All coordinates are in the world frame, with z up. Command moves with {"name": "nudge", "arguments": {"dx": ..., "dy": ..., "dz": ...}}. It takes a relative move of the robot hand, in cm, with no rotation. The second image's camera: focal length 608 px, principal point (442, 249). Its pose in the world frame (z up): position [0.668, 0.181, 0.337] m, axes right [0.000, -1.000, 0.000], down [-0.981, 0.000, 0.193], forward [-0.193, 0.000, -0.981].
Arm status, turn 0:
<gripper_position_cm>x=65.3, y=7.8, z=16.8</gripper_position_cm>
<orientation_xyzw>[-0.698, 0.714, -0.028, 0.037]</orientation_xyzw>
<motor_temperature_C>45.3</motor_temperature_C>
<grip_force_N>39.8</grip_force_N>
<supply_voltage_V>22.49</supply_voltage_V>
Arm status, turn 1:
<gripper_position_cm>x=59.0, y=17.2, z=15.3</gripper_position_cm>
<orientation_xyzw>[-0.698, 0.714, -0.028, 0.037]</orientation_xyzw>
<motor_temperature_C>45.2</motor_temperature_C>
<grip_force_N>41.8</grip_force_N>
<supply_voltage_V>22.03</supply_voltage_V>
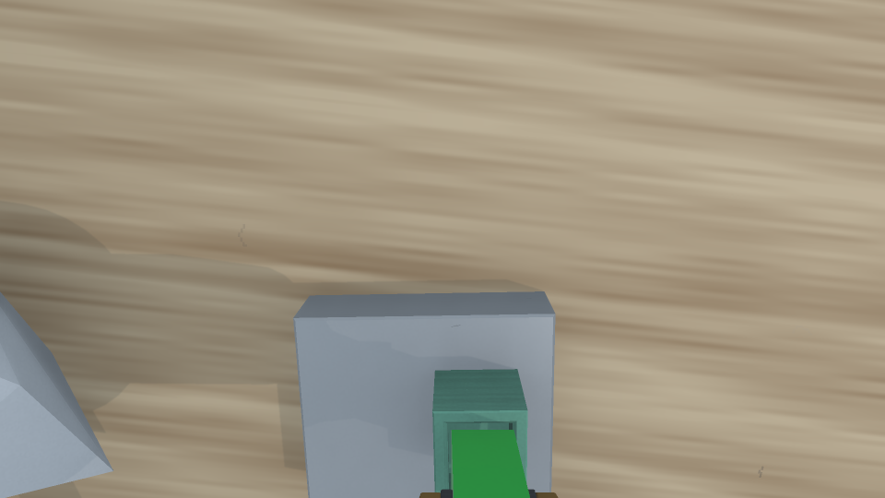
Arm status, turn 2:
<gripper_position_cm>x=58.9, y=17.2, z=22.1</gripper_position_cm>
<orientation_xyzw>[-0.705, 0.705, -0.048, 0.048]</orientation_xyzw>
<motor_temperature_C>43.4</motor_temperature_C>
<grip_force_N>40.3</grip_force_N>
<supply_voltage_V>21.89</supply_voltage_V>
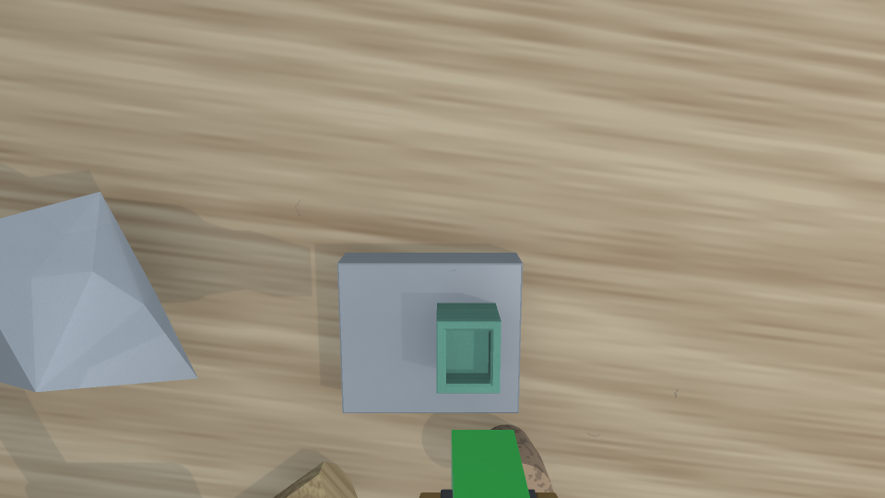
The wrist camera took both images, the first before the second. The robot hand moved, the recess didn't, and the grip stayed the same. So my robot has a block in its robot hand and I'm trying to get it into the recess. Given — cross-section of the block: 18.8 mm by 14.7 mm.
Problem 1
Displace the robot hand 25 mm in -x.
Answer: {"name": "nudge", "arguments": {"dx": -2.5, "dy": 0.0, "dz": 0.0}}

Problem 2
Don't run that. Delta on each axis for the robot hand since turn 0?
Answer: x=-6.4, y=9.4, z=5.3
